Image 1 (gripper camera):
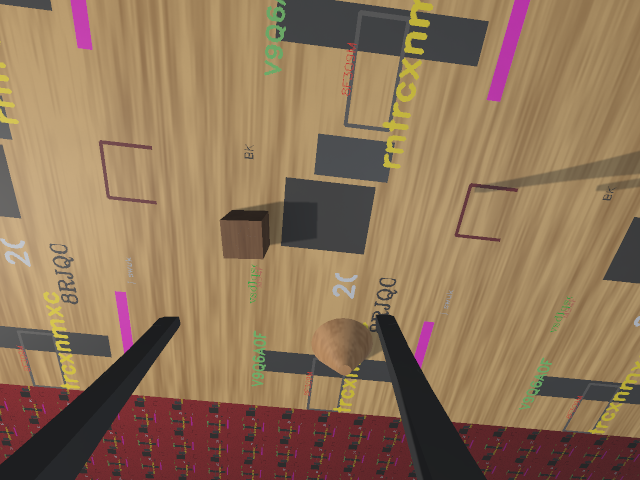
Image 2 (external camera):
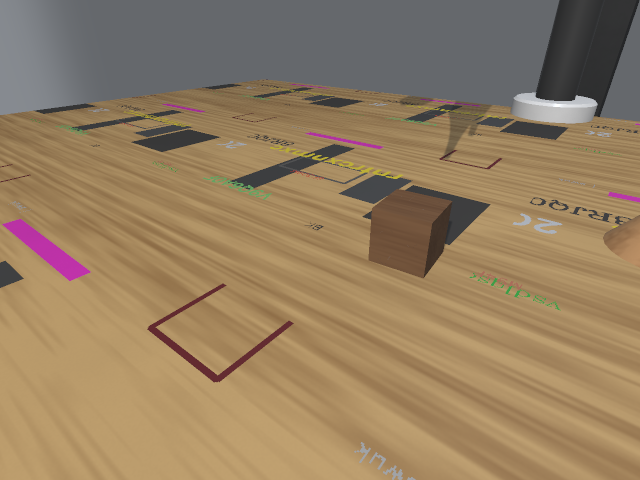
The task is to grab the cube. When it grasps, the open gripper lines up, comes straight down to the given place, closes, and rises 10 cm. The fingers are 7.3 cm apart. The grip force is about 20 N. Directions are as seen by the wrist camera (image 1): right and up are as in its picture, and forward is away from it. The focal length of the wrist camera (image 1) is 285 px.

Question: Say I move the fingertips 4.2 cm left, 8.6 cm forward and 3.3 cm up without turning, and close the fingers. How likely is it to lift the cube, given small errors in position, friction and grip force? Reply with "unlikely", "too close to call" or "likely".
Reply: too close to call

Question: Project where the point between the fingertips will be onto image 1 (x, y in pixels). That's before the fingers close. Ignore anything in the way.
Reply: (233, 234)

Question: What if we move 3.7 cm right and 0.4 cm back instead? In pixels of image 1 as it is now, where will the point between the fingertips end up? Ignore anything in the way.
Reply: (380, 322)

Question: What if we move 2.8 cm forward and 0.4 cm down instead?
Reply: (286, 311)

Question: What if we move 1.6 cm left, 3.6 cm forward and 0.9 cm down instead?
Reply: (256, 317)

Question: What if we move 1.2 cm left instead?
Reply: (246, 319)

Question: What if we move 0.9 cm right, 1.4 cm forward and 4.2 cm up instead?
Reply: (303, 211)

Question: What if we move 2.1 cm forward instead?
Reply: (284, 306)

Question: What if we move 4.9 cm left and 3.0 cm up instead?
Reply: (145, 239)
